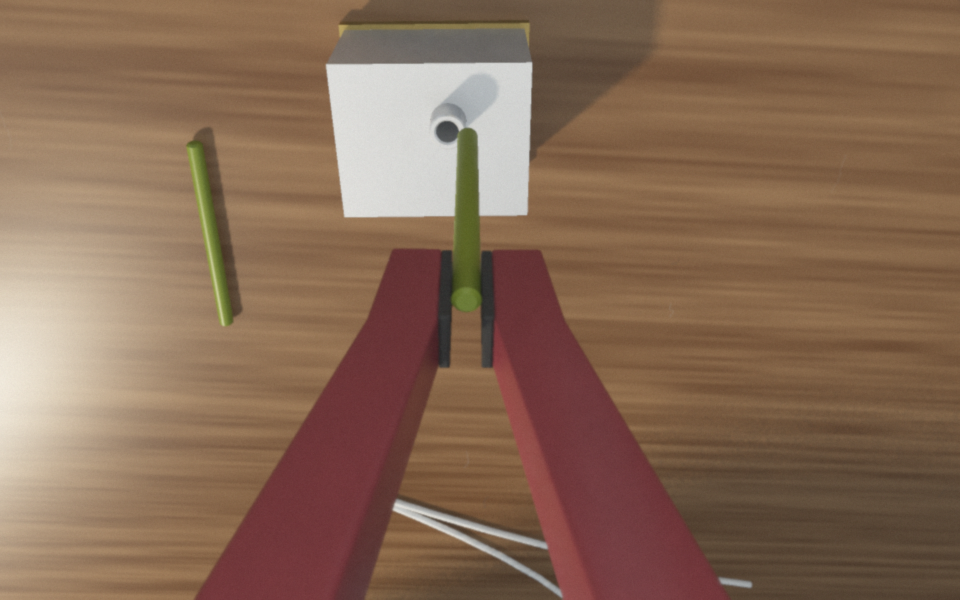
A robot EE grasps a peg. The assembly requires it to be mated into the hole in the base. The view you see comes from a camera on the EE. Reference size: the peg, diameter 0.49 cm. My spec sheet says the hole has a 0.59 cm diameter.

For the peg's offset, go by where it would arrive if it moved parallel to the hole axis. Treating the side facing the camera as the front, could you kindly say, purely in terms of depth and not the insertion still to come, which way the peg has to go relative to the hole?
Toward the back
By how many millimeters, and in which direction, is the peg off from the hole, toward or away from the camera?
4 mm toward the camera
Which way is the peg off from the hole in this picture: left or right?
right
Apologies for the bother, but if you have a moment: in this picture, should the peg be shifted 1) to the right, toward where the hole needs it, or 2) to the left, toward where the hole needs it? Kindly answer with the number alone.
2
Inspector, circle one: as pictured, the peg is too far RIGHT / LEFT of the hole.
Right
